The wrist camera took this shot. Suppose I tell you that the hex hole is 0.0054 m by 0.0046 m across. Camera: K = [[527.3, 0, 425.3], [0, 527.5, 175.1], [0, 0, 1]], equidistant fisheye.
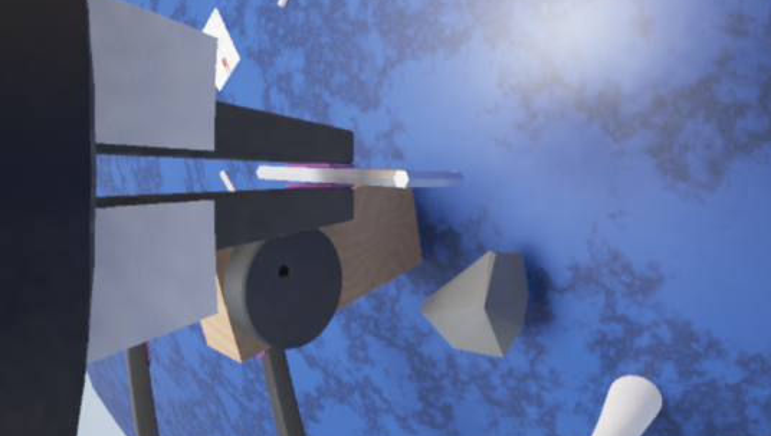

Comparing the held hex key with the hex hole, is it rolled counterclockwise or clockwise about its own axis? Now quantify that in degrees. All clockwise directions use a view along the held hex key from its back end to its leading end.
Hard to tell from this view: somewhere between 39° clockwise and 6° clockwise. A closer look or another angle would help.

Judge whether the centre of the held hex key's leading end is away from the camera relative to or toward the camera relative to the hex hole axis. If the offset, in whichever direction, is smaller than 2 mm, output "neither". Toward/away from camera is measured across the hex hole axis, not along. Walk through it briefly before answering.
Leading end at (261, 172), hex hole at (284, 271)
Gap along the axis ≈ 0.2 mm
Pushed straight in, it lands at (261, 172)
Its miss has a component of 35.9 px toward the camera
Scale that way ≈ 2.16 px/mm
Offset = 35.9 / 2.16 = 16.6 mm
Answer: Toward

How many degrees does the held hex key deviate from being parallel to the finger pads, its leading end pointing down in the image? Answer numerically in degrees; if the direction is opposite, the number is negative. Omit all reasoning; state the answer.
-2

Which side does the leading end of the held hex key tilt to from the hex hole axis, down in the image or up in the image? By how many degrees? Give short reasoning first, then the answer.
Leading end at (261, 172)
50 mm back along its center line: (357, 176)
If it were straight, that would be at (357, 174)
The difference has a component of 2.6 px down in the image
At about 3.37 px/mm, that's 2.6 / 3.37 = 0.8 mm
Its back end leans asin(0.8 / 50) = 1° that way, so its leading end points up in the image
Answer: Up, 1°

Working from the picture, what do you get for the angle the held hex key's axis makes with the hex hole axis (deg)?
1°
